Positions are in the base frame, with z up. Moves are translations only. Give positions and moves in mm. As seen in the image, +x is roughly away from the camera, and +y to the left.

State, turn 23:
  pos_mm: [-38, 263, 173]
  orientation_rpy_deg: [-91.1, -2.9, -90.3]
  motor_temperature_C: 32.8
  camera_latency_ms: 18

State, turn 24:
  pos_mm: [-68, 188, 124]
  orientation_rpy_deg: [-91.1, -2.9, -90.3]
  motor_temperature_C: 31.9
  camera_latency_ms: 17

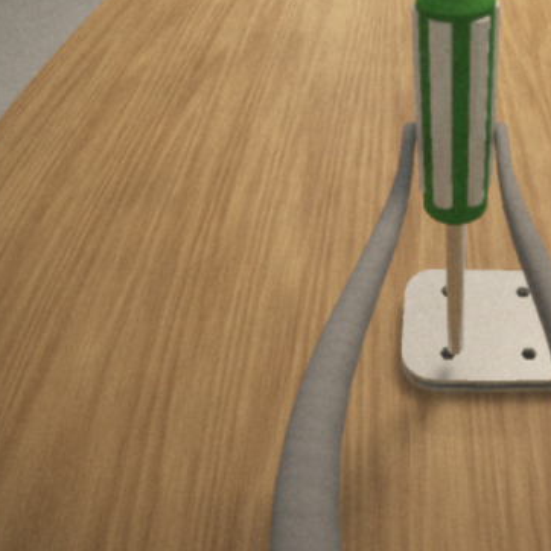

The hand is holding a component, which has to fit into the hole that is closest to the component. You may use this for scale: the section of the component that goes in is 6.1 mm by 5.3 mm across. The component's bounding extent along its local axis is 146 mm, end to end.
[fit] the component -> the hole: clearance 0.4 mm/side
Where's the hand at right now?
[-68, 188, 124]
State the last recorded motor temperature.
31.9 C
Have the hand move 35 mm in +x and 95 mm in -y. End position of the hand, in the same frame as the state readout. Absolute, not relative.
[-33, 93, 124]
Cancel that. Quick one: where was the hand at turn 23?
[-38, 263, 173]
